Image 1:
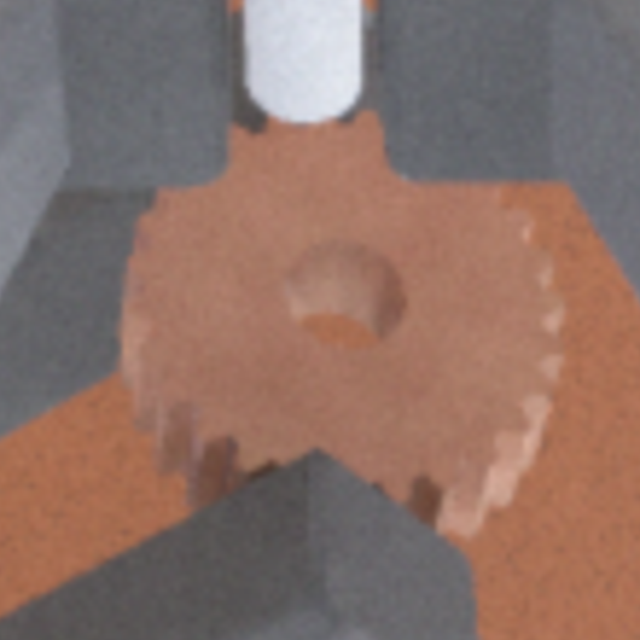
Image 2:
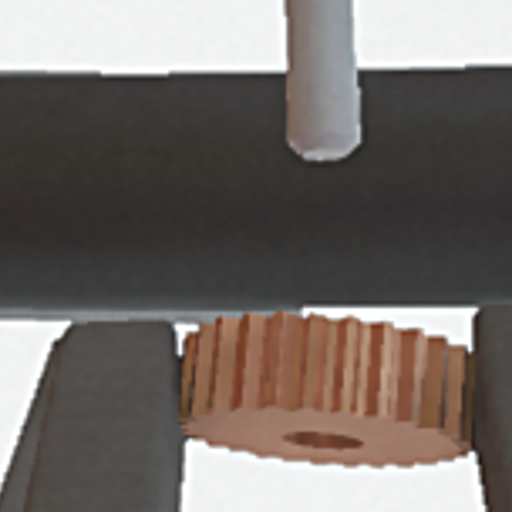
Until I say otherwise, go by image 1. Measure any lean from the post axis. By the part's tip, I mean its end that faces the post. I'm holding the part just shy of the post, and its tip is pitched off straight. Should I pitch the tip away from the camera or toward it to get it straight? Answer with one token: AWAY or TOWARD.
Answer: AWAY
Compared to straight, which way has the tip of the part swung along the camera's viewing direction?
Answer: Toward the camera
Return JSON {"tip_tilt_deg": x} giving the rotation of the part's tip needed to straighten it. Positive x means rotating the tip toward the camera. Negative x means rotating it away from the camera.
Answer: {"tip_tilt_deg": -7}
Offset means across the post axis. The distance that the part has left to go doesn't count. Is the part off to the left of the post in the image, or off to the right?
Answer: It's off to the right.
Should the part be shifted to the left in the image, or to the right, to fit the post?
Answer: It should be shifted to the left.
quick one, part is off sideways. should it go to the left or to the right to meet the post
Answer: to the left
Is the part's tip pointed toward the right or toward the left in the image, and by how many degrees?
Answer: Toward the right, 7°
